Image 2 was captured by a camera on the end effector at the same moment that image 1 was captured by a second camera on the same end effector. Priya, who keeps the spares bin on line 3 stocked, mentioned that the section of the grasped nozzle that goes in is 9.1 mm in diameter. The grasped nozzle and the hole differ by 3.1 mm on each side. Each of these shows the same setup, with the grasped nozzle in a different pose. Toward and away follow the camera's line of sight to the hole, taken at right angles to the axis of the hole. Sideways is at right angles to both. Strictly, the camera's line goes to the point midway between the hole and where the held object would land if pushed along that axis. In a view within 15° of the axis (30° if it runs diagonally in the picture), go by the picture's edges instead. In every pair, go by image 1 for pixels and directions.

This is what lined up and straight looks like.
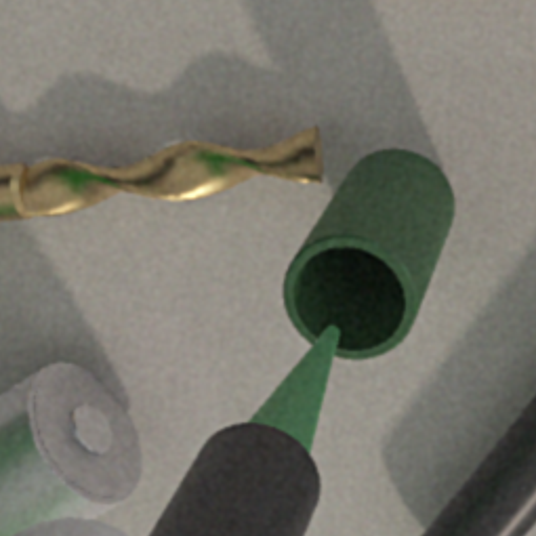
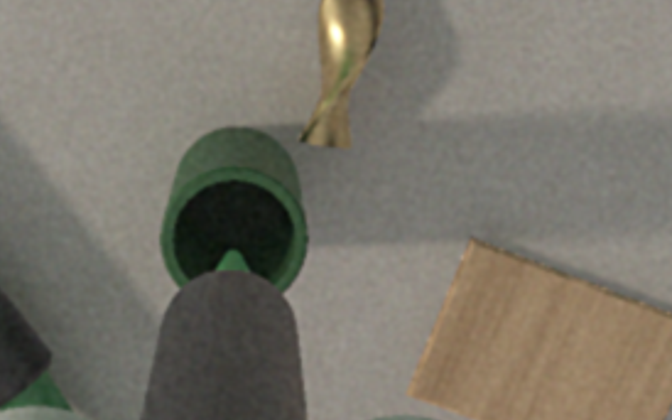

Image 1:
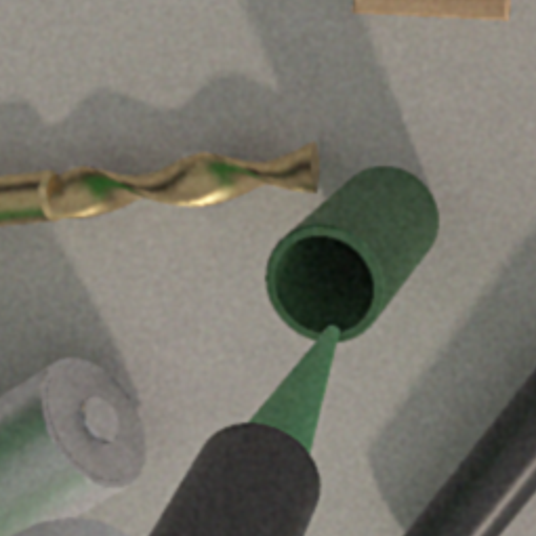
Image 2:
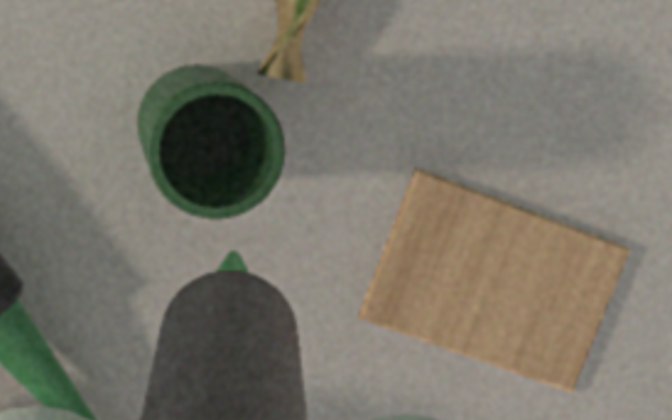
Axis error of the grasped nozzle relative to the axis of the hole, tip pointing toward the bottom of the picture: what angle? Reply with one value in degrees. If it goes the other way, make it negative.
-5
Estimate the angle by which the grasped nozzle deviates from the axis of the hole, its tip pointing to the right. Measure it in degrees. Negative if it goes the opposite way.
-4
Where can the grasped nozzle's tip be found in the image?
x=332, y=332
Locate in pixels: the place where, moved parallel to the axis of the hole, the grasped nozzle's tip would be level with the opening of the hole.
x=384, y=270
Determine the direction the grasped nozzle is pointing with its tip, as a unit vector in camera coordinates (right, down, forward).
[0.17, -0.37, 0.91]

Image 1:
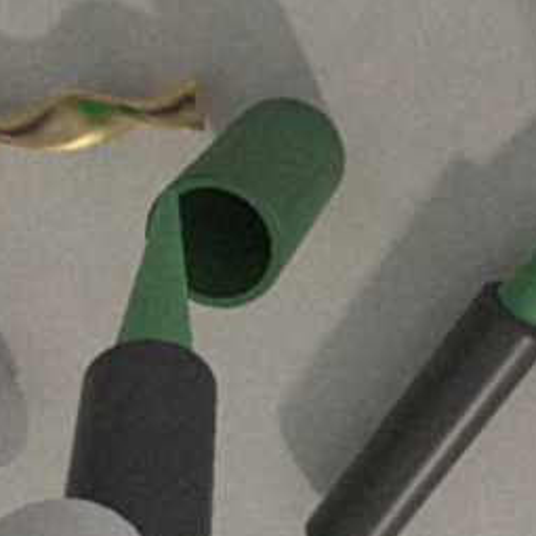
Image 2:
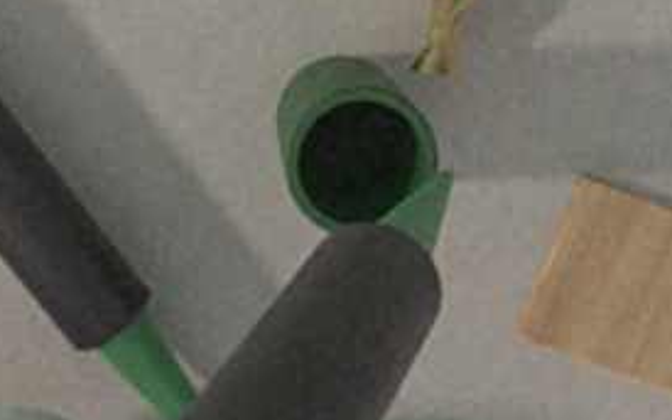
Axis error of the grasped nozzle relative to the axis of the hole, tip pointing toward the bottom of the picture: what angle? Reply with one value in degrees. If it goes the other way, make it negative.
-15
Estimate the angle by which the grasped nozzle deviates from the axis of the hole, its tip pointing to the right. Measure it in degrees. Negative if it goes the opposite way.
-15
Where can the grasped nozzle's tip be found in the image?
x=169, y=195
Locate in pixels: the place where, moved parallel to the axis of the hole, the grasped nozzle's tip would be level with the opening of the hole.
x=187, y=177
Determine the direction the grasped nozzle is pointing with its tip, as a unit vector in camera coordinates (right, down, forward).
[-0.09, -0.58, 0.81]

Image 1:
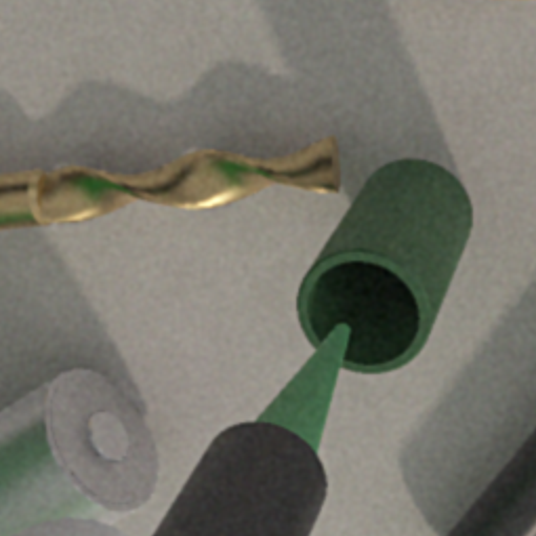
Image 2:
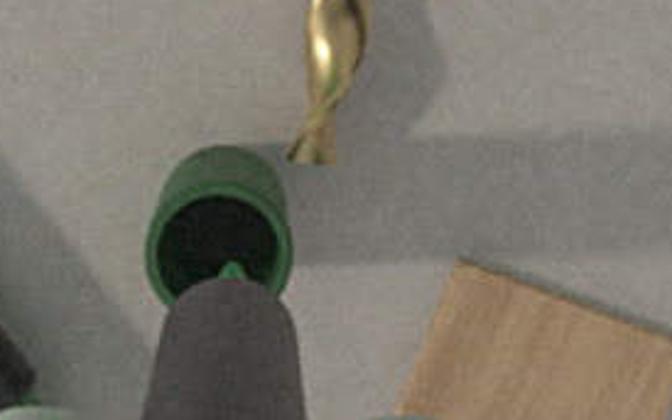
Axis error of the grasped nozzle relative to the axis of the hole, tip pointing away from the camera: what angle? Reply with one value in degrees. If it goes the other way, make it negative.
0
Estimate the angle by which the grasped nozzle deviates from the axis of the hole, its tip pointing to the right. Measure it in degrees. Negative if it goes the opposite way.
0
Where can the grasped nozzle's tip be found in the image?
x=342, y=330
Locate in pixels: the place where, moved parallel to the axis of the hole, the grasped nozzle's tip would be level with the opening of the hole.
x=358, y=301
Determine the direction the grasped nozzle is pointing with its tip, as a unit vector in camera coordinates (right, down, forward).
[0.19, -0.37, 0.91]
